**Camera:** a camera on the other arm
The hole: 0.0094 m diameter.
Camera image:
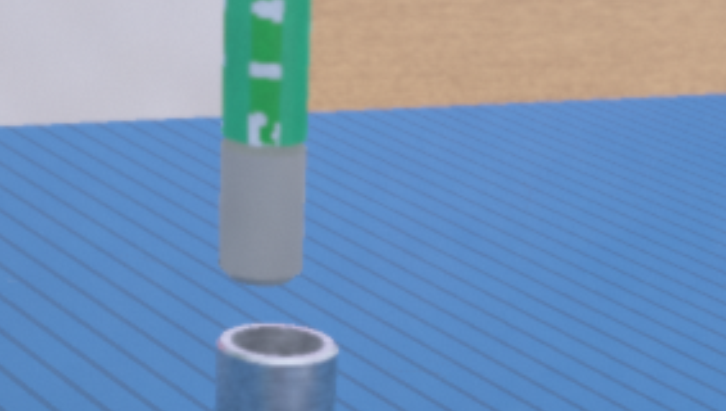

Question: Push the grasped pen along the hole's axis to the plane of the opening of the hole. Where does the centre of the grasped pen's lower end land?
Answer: (257, 350)
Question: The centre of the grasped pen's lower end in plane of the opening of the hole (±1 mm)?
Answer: no
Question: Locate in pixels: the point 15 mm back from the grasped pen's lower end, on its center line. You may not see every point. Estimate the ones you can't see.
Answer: (264, 125)
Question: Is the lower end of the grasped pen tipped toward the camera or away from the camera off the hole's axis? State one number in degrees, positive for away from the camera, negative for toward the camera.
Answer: 1.9
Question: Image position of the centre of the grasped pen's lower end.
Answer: (260, 276)
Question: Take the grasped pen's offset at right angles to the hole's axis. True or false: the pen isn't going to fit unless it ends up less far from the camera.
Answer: False
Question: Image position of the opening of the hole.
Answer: (277, 341)
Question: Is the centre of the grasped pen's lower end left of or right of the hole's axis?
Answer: left
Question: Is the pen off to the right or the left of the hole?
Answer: It's off to the left.
